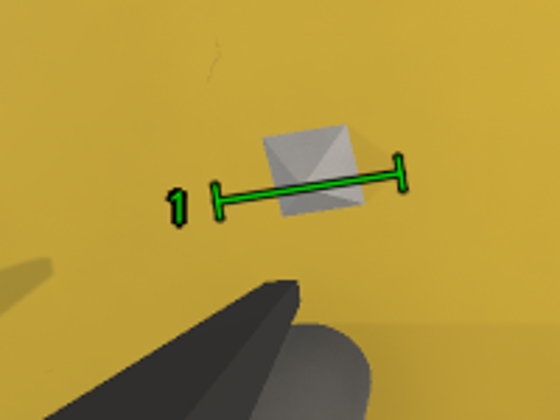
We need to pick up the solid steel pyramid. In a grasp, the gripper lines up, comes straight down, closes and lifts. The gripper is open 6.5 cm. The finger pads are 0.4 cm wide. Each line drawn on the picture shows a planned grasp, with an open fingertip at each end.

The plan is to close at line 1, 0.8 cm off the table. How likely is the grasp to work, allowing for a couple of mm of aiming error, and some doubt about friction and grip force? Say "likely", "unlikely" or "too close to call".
unlikely
